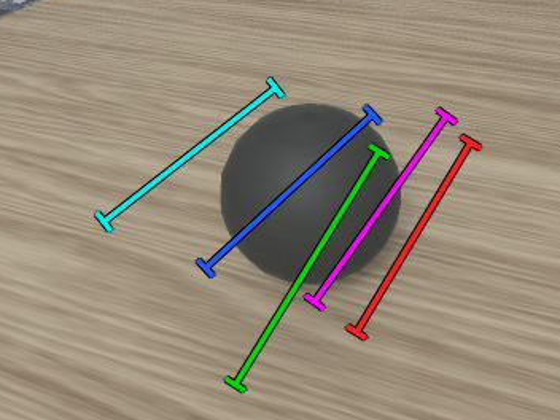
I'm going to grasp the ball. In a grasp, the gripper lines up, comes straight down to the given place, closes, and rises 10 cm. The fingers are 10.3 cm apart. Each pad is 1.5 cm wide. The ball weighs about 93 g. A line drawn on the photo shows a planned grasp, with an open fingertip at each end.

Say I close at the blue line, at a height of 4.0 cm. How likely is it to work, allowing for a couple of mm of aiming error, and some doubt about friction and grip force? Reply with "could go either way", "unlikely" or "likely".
likely
